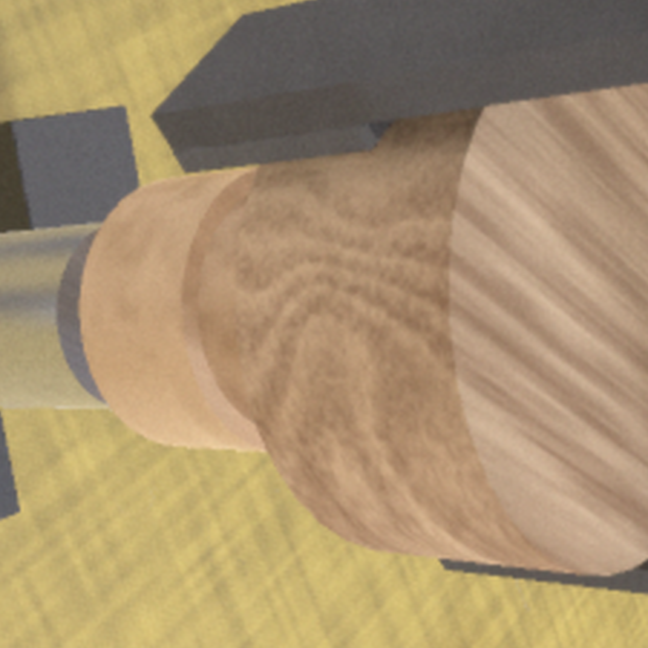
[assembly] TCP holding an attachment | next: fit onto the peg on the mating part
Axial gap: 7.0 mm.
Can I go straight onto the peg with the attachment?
Yes. It's lined up and straight, so slide it straight on.

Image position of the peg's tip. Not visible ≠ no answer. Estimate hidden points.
(133, 314)

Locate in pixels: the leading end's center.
(183, 311)

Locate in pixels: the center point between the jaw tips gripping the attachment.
(345, 313)

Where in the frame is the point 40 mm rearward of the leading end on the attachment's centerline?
(571, 299)

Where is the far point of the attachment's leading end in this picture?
(275, 308)

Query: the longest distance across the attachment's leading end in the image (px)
267 px

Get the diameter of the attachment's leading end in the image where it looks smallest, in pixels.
198 px

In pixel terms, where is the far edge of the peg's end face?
(202, 312)

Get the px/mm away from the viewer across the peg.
8.3

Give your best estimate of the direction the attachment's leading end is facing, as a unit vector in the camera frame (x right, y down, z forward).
[-0.75, 0.02, 0.66]

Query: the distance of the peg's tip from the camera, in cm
13.3 cm

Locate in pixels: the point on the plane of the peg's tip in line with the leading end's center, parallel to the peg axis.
(131, 314)
